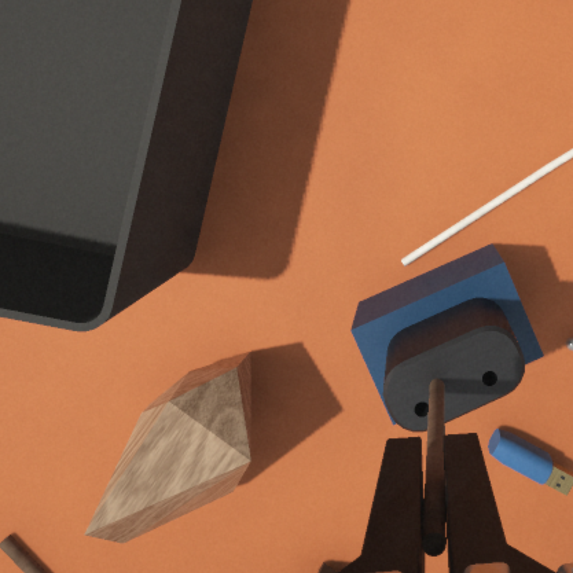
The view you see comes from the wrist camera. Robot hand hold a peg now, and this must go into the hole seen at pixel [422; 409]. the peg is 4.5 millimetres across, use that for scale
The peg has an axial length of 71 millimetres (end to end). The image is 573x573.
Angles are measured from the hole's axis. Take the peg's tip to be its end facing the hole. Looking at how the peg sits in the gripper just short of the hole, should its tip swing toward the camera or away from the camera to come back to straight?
Its tip should swing 3° toward the camera.
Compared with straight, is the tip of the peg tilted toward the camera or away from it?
The tip is tilted 3° away from the camera.
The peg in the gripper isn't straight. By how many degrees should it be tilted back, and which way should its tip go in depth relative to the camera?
3°, tip toward the camera
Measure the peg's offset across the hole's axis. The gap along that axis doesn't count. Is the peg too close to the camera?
Yes.
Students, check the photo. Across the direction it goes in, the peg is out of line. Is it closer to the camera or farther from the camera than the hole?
Closer
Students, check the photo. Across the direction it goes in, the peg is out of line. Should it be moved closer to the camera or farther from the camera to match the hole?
Farther
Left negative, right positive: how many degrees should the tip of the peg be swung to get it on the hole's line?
-3°
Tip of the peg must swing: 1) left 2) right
1
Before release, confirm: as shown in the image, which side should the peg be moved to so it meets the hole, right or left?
Left
